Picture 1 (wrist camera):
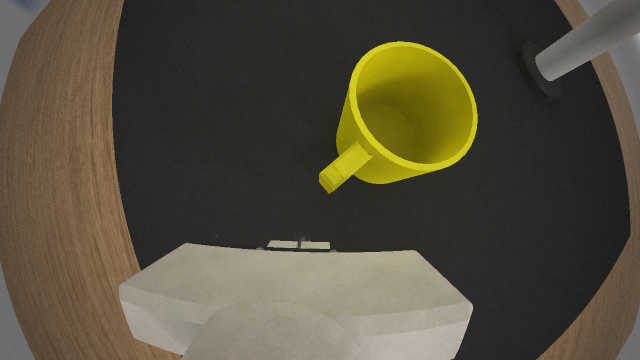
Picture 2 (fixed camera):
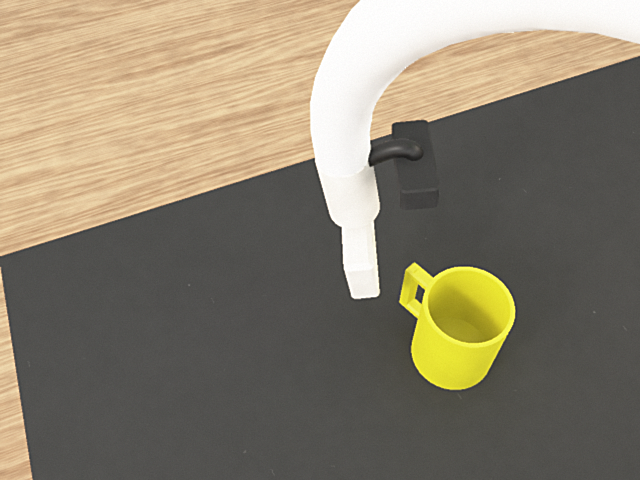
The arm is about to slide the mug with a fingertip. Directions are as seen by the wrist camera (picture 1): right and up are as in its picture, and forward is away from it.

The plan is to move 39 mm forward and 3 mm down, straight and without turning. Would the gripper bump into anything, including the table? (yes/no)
no
